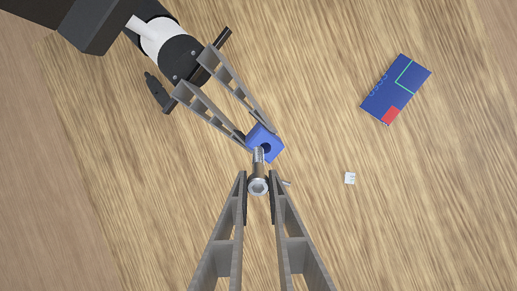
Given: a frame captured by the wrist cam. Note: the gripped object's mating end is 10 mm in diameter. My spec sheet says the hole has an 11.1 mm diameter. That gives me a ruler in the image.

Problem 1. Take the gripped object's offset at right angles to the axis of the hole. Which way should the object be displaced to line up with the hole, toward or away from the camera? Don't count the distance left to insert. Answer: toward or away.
away
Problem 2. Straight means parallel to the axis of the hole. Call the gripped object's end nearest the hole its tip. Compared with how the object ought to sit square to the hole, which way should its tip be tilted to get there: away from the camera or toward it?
Away from the camera
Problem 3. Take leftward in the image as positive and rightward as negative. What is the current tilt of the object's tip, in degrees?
-5°
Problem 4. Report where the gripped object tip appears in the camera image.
(258, 150)
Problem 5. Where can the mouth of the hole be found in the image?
(265, 148)
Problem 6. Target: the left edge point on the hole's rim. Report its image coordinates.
(259, 149)
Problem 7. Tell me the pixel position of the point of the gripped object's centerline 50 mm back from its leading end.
(258, 186)
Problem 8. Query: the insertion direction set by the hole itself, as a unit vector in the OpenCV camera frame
[-0.06, -0.28, 0.96]
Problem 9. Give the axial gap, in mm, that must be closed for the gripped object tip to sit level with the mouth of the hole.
Hard to tell from this far: roughly 0 to 20 mm. A closer look would settle it.
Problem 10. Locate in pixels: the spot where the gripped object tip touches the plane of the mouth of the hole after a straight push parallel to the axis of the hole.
(257, 146)
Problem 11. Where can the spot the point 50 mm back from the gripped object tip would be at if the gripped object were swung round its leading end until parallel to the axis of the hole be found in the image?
(261, 174)
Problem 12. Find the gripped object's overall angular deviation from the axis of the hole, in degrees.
11°
